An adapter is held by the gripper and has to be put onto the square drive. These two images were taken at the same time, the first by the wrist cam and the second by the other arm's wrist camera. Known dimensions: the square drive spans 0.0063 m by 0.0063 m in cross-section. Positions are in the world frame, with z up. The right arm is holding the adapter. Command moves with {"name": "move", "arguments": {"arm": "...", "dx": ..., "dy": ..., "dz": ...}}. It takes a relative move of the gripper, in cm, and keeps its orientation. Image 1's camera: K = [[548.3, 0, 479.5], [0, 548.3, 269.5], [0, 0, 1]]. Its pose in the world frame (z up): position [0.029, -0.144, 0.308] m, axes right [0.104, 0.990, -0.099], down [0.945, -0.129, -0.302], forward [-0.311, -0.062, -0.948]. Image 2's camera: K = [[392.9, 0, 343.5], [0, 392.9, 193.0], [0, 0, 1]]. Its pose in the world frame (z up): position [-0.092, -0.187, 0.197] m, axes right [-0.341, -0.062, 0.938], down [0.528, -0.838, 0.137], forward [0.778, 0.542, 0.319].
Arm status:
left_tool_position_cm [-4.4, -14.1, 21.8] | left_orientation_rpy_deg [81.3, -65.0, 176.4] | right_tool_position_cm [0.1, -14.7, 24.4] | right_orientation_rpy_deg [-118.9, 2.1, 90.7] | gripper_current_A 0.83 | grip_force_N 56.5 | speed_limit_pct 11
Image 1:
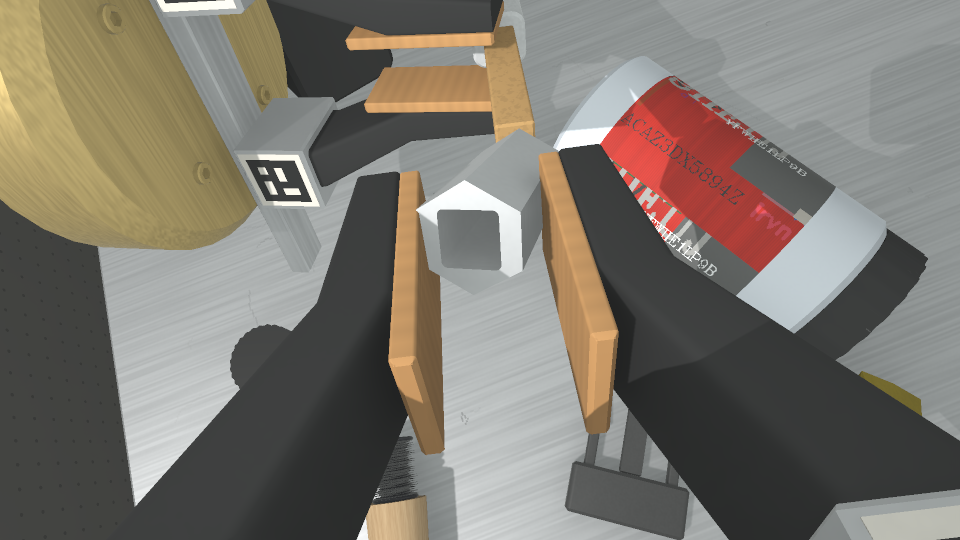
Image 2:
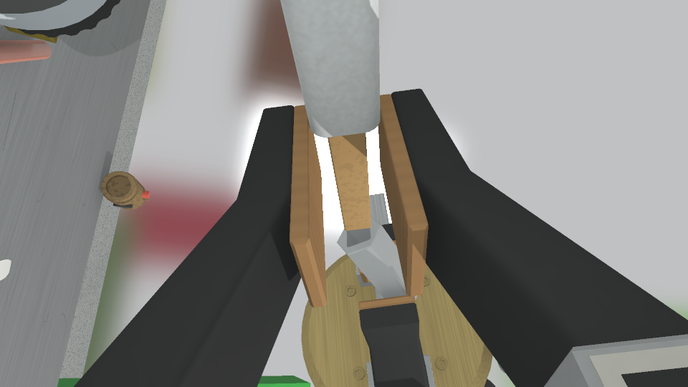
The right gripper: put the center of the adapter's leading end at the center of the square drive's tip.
{"name": "move", "arguments": {"arm": "right", "dx": -0.7, "dy": 0.0, "dz": -0.3}}
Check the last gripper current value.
0.83 A
